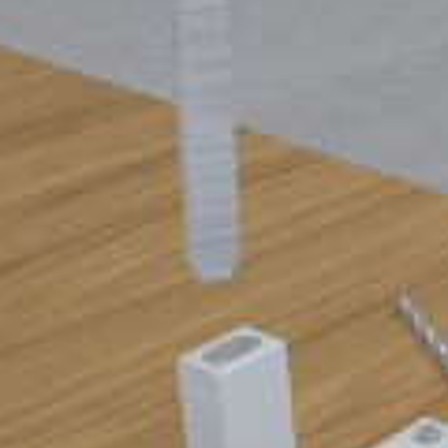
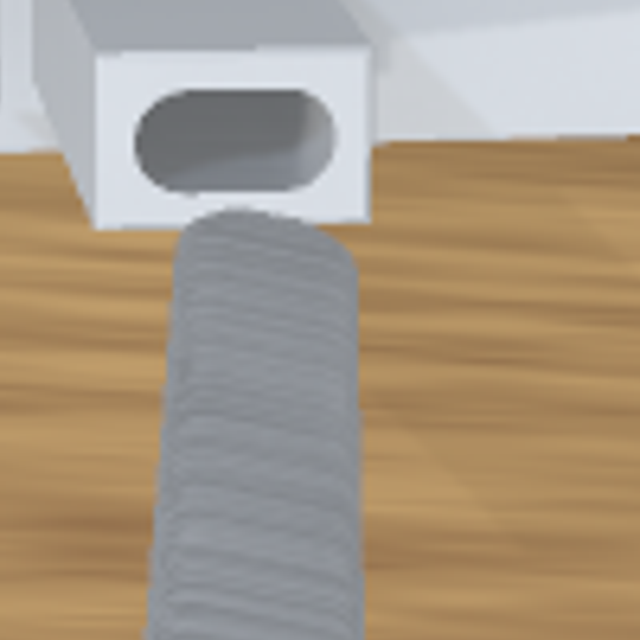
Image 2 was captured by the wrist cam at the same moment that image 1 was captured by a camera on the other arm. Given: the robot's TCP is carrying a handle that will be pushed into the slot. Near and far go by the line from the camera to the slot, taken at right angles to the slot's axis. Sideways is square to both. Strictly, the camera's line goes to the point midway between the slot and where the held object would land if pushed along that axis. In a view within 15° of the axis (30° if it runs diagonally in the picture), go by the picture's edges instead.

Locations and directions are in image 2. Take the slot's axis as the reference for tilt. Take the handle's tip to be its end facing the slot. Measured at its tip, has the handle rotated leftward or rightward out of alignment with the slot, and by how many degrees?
Rightward, 10°
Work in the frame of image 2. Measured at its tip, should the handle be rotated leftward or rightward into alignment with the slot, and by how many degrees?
Leftward, 10°
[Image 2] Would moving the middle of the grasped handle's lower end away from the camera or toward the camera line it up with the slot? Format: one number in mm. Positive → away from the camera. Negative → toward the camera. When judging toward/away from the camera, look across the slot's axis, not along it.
-1.8
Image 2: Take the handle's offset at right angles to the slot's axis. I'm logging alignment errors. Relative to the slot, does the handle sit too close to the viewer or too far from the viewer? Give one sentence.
It sits too far from the viewer.
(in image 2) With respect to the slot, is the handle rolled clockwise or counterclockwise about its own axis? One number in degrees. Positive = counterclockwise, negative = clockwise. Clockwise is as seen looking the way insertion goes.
-12
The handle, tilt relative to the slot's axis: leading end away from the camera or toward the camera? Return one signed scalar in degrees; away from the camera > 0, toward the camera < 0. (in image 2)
-1
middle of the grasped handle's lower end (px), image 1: (215, 278)
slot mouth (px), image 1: (231, 349)
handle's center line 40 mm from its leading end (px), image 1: (200, 15)
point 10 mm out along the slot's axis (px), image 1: (225, 291)
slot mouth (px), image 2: (235, 141)
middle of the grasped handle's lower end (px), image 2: (266, 235)
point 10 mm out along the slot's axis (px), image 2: (261, 188)
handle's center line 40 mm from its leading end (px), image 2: (257, 560)
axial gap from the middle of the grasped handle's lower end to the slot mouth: 11.8 mm
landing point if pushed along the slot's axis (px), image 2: (235, 178)
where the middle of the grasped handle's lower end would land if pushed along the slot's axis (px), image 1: (222, 345)
